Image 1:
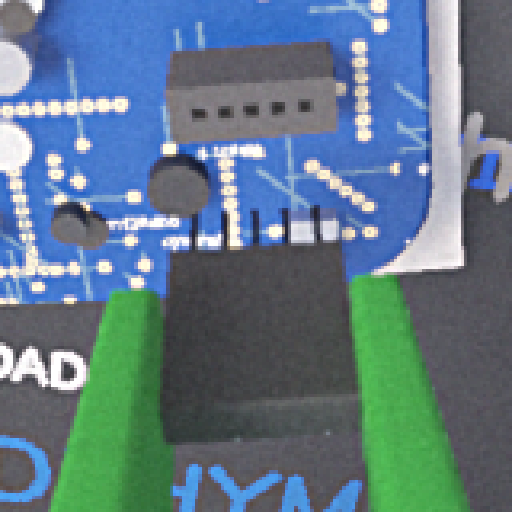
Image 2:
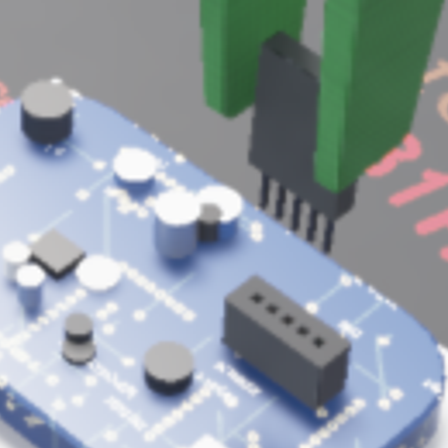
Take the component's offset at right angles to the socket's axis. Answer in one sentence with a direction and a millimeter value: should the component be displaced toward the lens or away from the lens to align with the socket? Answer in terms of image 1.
It should be displaced 0.7 mm toward the lens.
